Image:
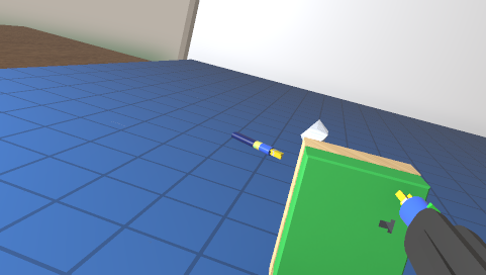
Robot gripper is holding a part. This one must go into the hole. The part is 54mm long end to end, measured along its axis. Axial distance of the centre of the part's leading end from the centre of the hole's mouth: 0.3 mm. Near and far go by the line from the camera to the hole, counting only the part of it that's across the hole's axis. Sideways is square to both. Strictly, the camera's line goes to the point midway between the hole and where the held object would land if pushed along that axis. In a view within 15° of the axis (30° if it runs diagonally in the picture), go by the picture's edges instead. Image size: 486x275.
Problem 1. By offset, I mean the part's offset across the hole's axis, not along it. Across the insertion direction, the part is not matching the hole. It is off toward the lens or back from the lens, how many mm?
Toward the lens, 7 mm.
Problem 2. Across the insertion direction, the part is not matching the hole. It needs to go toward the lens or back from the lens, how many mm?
Back from the lens, 7 mm.
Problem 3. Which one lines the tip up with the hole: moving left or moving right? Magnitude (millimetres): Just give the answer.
left, 10 mm
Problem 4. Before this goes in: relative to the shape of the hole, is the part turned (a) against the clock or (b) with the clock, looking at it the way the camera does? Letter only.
b
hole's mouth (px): x=386, y=225
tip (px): x=402, y=196
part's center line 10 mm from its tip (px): x=412, y=208
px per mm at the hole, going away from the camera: 2.7
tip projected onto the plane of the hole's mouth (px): x=402, y=195
